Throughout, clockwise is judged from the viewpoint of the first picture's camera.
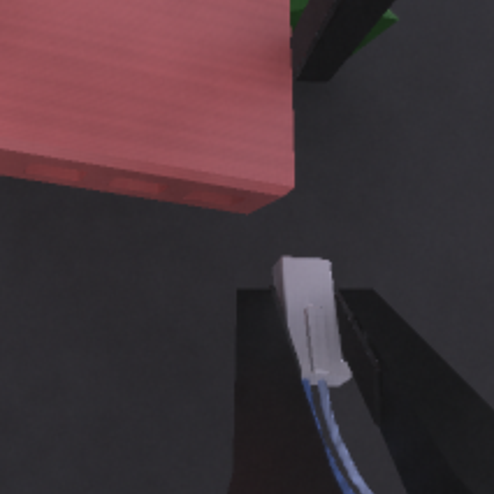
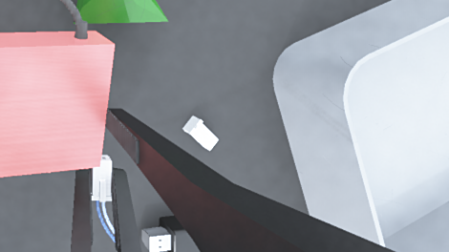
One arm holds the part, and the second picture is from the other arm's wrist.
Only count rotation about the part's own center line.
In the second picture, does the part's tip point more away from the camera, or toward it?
Toward
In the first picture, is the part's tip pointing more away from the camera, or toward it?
Away
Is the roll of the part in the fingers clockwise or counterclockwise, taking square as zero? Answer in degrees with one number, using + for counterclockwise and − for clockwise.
-12
